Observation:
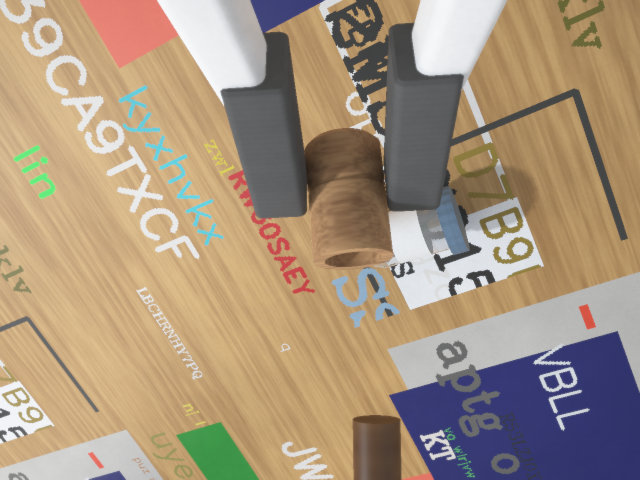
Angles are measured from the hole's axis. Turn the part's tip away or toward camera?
away

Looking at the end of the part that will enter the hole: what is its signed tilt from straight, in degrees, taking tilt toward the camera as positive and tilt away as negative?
10°

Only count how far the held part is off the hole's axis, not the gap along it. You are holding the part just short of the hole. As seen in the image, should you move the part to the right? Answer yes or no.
No

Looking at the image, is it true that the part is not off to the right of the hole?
No

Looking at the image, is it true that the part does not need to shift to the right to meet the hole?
Yes

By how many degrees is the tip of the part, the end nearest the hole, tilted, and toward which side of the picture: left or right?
5° to the right

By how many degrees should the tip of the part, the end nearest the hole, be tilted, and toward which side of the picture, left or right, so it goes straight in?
5° to the left

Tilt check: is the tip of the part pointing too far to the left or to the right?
right
